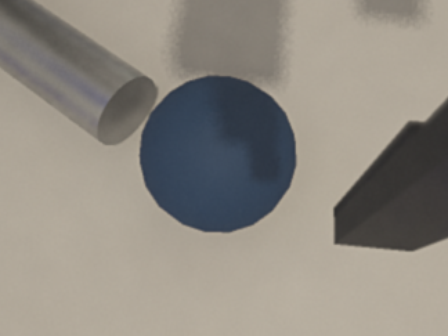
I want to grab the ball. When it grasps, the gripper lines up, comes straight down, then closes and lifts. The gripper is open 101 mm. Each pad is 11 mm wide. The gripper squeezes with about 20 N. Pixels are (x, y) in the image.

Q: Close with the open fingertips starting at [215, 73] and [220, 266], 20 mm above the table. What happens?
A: It's held firmly, and lifts cleanly.
